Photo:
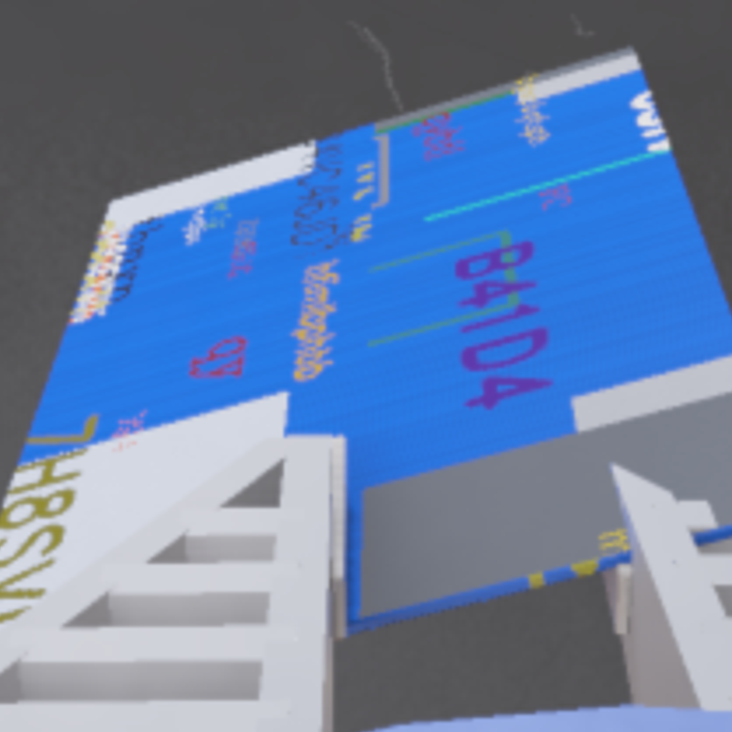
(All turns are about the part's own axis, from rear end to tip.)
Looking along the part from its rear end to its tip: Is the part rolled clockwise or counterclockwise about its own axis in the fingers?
Counterclockwise
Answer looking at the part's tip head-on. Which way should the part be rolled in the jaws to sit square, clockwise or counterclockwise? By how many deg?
Counterclockwise, 17 deg
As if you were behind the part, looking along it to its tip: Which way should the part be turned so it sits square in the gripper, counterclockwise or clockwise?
Clockwise
